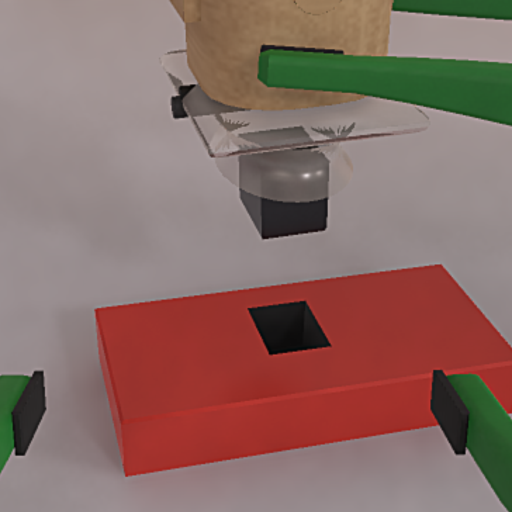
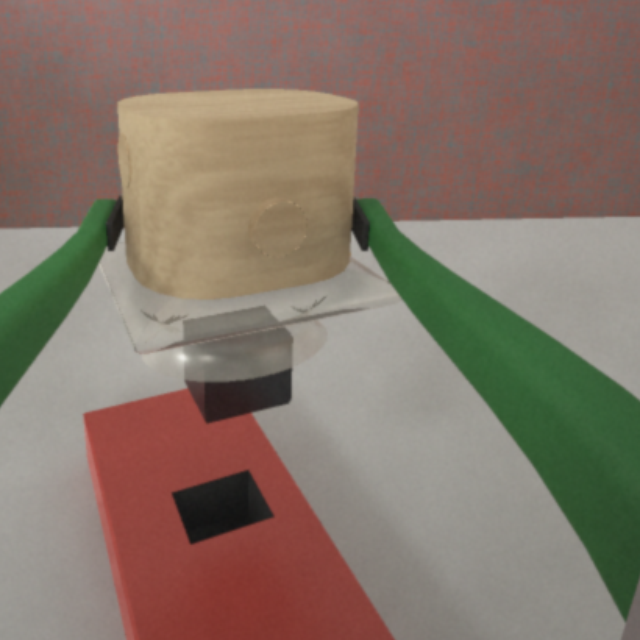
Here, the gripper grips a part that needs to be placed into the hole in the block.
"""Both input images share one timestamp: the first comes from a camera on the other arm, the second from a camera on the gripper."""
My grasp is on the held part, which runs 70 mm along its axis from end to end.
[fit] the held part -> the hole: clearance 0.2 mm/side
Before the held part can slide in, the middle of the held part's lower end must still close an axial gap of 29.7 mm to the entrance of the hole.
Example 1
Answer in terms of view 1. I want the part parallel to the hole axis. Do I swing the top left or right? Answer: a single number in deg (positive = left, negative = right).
-2

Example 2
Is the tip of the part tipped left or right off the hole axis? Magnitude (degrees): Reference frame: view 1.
2 degrees right

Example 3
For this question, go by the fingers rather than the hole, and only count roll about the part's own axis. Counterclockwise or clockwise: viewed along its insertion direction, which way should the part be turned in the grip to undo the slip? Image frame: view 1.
It should be turned clockwise in the grip.

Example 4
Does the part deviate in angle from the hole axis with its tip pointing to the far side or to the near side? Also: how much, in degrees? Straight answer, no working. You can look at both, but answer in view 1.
0 degrees

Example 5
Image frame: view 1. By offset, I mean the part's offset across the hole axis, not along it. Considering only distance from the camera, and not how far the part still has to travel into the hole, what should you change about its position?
Move it closer to the camera

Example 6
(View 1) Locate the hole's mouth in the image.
(288, 326)

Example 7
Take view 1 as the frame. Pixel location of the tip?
(281, 215)

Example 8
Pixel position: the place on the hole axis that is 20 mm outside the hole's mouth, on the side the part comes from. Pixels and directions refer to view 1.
(291, 259)

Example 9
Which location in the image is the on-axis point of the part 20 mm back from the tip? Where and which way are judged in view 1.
(282, 137)

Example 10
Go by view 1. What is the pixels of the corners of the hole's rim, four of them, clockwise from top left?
(247, 308), (305, 300), (331, 346), (269, 355)

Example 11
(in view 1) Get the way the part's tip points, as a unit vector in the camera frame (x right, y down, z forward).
[0.03, 0.81, 0.59]

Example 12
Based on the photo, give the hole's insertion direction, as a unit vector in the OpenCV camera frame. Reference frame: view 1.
[0.00, 0.81, 0.59]

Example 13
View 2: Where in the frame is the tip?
(236, 394)

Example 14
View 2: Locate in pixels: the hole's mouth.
(221, 504)

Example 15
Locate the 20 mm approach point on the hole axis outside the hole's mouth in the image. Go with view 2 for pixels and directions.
(221, 437)

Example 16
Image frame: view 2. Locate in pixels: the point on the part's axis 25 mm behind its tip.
(236, 298)

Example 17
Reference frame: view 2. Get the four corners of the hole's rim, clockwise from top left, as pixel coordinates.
(171, 492), (248, 469), (274, 516), (190, 545)

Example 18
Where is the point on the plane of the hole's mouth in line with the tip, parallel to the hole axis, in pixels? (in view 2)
(236, 494)

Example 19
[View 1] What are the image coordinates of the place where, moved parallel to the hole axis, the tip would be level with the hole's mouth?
(277, 317)

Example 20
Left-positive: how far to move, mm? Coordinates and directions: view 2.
3.7 mm

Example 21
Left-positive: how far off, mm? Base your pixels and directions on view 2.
-3.7 mm
